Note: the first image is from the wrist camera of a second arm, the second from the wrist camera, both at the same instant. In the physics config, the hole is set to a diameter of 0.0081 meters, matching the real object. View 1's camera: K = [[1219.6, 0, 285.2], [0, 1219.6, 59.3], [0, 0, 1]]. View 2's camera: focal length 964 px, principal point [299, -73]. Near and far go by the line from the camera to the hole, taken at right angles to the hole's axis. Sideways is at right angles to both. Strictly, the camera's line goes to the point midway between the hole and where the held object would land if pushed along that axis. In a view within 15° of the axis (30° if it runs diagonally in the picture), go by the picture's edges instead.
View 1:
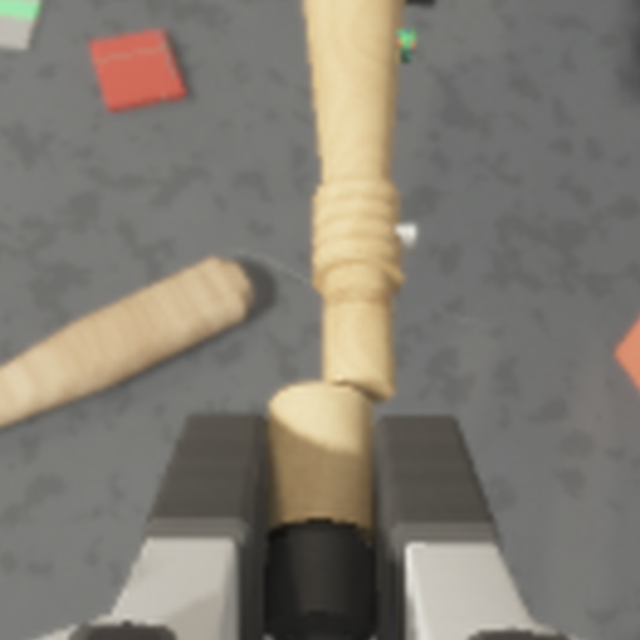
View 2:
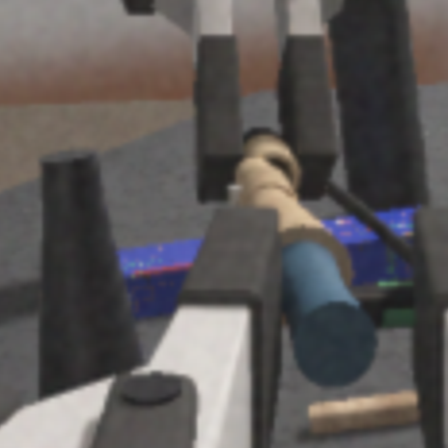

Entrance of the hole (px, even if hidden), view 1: [321, 404]
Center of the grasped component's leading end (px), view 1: [359, 391]
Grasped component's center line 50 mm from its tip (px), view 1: [354, 32]
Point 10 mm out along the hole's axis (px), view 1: [321, 320]
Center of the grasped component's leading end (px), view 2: [253, 176]
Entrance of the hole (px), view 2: [273, 178]
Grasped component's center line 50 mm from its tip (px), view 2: [292, 255]
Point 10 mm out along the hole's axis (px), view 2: [280, 193]
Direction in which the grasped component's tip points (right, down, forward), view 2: [-0.16, 0.02, 0.99]
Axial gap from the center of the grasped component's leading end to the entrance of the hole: 1.1 mm
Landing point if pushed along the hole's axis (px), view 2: [253, 175]
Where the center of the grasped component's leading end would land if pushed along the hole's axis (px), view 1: [360, 401]
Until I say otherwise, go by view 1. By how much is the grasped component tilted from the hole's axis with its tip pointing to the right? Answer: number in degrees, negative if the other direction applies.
0
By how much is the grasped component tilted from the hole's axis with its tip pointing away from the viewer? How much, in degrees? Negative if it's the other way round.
2
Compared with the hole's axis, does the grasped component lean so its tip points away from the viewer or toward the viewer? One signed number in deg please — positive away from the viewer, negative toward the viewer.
2
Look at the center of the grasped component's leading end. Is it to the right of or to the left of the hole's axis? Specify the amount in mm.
Right, 4.1 mm
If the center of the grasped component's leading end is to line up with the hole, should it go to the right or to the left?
Left
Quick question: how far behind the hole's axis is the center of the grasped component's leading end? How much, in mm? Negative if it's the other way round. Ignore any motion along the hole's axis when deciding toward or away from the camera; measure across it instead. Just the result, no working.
-0.7
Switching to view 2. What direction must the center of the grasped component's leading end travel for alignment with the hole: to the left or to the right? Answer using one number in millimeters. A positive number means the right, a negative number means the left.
3.3
